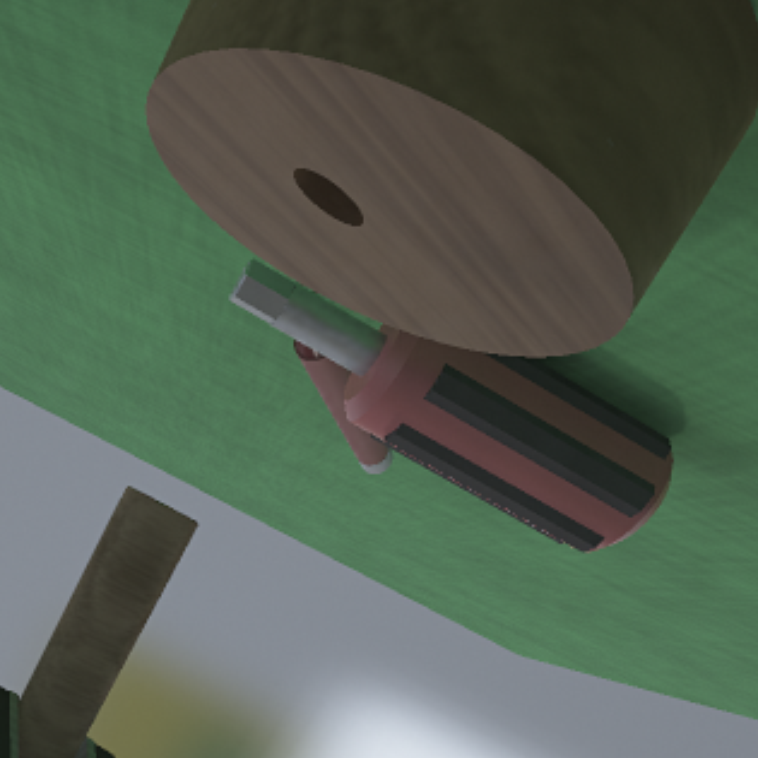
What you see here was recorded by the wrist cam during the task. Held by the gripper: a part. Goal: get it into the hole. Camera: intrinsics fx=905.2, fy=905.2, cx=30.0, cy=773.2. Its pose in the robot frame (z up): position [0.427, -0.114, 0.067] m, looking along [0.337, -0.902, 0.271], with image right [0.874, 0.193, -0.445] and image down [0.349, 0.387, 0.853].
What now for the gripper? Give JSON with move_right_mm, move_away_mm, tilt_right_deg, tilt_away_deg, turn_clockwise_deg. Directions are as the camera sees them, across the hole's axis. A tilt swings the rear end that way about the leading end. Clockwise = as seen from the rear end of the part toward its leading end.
{"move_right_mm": 0.7, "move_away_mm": -2.7, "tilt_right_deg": 0, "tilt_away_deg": -1, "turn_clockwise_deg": 18}
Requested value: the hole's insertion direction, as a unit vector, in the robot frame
[0.00, 0.00, -1.00]
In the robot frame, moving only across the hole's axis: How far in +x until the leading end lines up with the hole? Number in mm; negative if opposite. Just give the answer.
-0.3
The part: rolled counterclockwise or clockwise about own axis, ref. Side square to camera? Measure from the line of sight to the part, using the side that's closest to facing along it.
clockwise
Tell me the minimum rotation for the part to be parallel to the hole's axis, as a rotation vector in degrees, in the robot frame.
[-1, 0, 0]
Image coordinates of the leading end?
(163, 504)
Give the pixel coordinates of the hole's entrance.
(328, 198)
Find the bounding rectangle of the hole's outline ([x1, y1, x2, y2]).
[293, 168, 363, 225]
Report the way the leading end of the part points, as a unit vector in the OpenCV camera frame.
[0.44, -0.85, -0.29]
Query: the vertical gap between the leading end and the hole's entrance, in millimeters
40.1 mm
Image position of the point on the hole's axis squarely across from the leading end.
(168, 505)
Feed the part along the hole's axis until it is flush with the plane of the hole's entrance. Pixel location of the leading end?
(320, 203)
